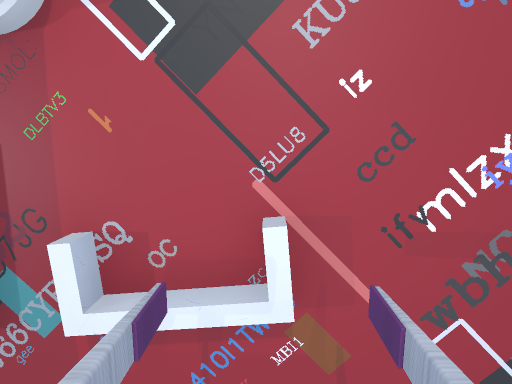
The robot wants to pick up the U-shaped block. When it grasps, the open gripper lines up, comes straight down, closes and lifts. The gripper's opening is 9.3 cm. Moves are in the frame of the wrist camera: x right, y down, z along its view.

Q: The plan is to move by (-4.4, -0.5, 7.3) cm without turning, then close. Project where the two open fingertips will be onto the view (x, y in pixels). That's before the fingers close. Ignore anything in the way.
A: (133, 254) and (266, 256)

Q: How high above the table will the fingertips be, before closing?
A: 1.1 cm

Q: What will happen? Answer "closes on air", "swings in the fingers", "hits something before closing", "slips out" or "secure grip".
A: hits something before closing
